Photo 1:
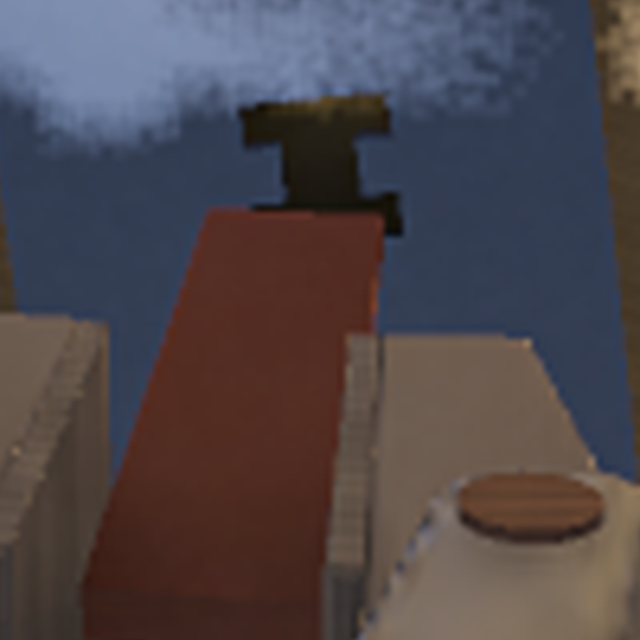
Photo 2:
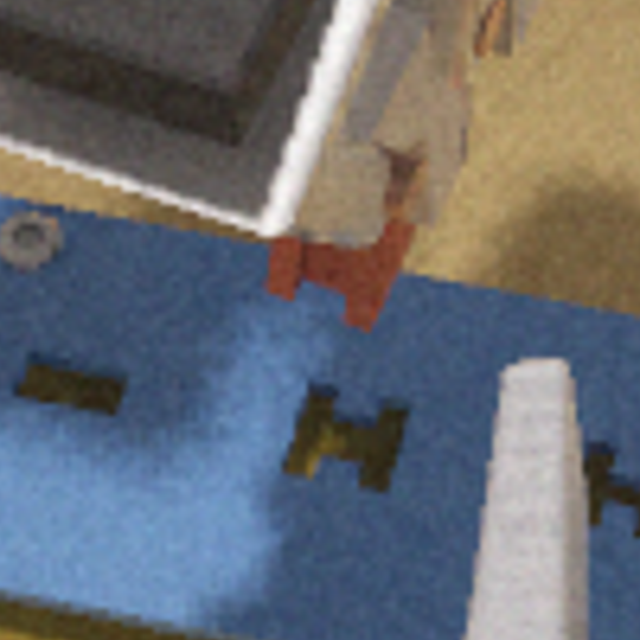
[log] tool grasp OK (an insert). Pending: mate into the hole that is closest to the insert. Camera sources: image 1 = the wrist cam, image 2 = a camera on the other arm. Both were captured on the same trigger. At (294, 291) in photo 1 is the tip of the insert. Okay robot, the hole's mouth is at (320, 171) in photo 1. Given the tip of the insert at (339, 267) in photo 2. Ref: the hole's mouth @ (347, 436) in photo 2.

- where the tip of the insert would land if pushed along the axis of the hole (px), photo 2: (347, 435)
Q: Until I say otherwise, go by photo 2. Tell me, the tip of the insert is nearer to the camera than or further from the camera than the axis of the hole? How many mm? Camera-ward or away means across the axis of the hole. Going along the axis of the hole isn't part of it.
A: further, 0.1 mm
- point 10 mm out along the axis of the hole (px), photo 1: (312, 207)
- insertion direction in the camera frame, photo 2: [-0.08, 0.56, 0.83]
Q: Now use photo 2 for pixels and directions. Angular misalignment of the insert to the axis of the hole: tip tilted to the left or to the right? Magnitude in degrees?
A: Can't tell exactly from this view: somewhere between 15.0° left and 14.0° right. A closer look or another angle would help.
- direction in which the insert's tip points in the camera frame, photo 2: [-0.19, 0.49, 0.85]
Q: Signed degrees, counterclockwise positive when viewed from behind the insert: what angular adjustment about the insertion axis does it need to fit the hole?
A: +8.2
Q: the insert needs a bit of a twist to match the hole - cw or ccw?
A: ccw
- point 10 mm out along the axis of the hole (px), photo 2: (344, 382)
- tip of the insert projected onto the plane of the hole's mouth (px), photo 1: (321, 171)
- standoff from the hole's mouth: 29.4 mm
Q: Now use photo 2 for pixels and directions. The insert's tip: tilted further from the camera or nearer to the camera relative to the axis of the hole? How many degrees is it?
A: Unclear from this view: probably between 13.0° nearer and 16.0° further. I'd look again from closer, or from another side.
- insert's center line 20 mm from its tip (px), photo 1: (258, 457)
